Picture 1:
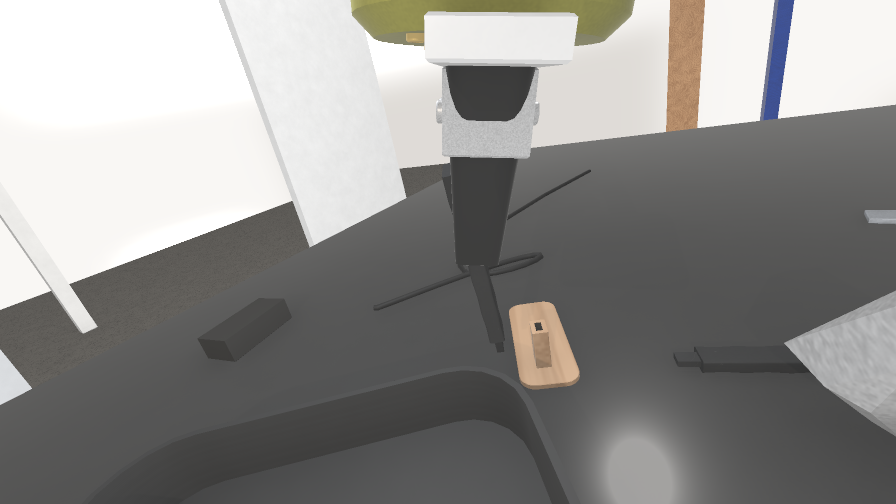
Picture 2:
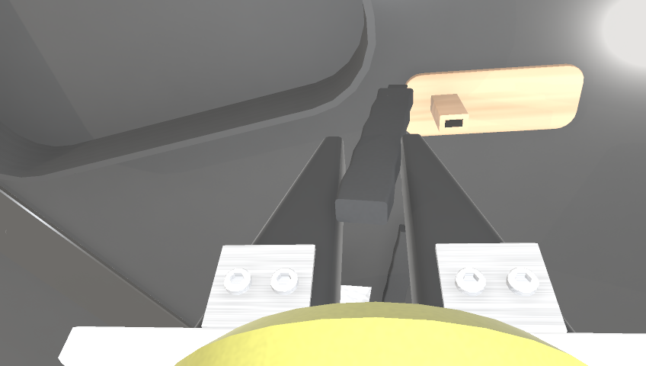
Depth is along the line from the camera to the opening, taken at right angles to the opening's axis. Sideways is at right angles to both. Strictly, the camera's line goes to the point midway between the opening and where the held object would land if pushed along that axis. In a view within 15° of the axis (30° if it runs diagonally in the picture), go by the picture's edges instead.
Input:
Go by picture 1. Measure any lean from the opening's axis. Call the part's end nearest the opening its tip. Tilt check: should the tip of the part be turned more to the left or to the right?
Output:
left

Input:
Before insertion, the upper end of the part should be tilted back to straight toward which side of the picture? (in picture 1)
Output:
Right

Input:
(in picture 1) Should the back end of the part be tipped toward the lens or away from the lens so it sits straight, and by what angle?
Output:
Away from the lens, 12°

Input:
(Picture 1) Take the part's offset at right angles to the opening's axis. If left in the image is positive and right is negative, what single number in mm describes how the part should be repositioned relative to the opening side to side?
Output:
-16.8 mm

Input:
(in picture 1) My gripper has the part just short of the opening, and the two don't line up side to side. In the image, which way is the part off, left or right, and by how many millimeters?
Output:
Left, 16.8 mm

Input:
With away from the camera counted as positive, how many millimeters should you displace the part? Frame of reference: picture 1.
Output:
21.3 mm

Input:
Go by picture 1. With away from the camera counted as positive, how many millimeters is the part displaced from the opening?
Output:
-21.3 mm
